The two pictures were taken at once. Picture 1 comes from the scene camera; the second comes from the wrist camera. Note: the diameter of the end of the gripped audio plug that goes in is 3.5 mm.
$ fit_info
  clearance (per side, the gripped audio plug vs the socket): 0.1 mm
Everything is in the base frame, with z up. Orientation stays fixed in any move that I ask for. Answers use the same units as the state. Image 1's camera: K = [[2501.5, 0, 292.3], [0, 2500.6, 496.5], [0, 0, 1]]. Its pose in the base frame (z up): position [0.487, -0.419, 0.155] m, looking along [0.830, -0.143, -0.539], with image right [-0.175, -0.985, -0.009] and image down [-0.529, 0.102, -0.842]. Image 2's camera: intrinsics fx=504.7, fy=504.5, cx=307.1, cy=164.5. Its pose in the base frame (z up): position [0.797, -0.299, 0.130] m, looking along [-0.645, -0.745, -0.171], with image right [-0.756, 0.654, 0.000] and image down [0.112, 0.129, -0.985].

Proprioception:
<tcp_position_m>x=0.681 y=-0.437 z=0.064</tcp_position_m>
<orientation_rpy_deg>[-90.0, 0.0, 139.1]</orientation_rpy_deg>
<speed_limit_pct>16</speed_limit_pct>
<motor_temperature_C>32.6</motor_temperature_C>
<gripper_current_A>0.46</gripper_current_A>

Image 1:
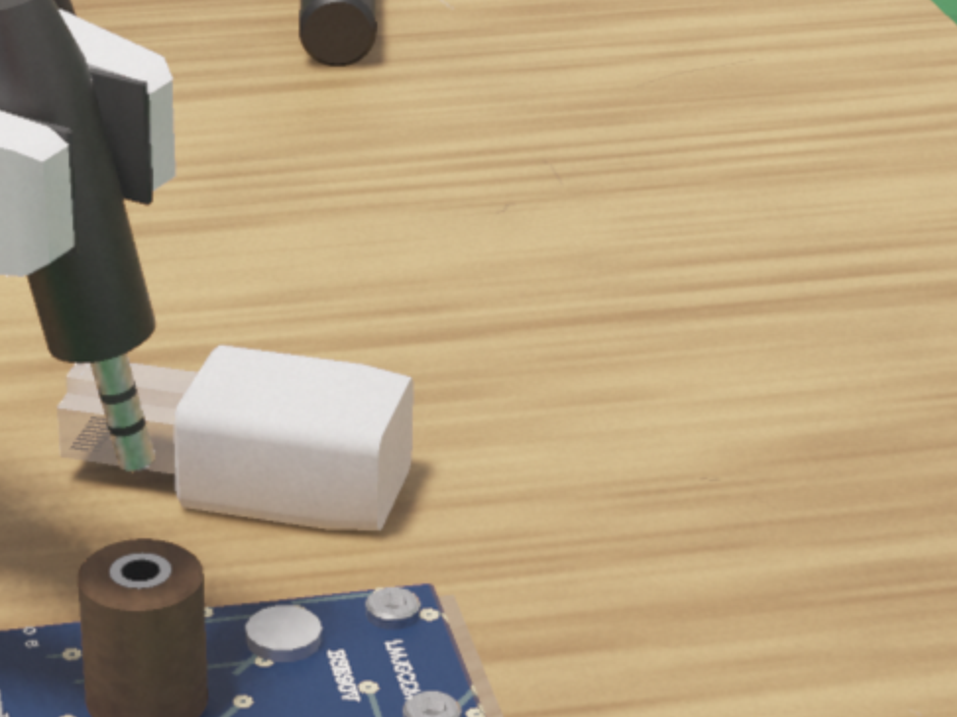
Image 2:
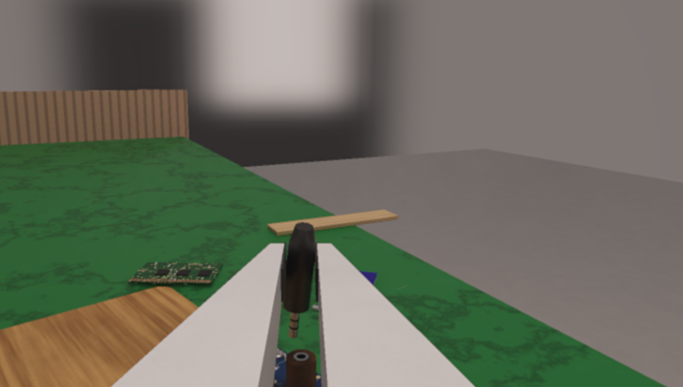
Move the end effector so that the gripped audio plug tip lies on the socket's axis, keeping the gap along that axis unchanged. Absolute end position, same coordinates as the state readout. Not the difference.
x=0.677 y=-0.436 z=0.064
